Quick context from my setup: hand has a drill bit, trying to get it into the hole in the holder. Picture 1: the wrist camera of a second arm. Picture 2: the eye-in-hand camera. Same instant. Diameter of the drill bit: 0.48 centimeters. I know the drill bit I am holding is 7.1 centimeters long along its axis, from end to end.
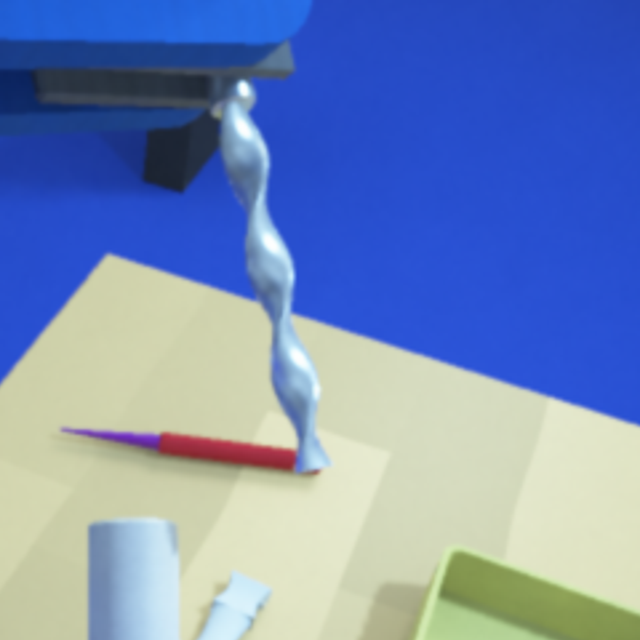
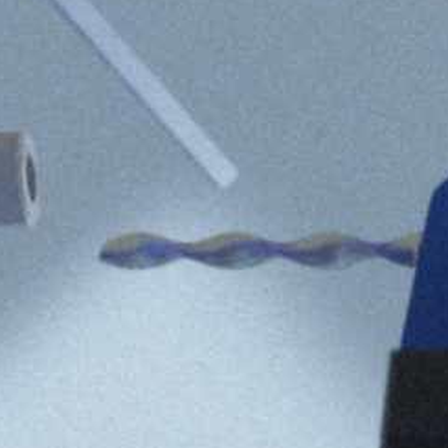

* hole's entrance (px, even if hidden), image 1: (132, 523)
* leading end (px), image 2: (105, 250)

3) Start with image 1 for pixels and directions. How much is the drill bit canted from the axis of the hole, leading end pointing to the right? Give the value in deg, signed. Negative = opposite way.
12
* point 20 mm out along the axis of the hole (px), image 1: (131, 351)
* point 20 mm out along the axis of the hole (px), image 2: (221, 164)
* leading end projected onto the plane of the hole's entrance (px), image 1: (315, 511)
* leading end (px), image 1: (314, 469)

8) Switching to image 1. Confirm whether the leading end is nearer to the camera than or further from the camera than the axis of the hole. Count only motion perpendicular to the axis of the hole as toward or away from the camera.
nearer

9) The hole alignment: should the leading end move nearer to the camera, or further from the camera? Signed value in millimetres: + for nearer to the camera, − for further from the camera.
-8
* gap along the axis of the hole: 5 mm
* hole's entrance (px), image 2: (31, 178)
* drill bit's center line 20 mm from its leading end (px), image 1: (273, 284)
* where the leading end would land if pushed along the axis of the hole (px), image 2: (67, 254)

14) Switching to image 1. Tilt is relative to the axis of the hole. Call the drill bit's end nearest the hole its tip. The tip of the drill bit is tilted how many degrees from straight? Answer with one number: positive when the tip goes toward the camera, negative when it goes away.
-5°

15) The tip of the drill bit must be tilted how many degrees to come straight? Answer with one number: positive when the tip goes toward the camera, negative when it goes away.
+5°
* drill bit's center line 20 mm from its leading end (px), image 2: (264, 250)
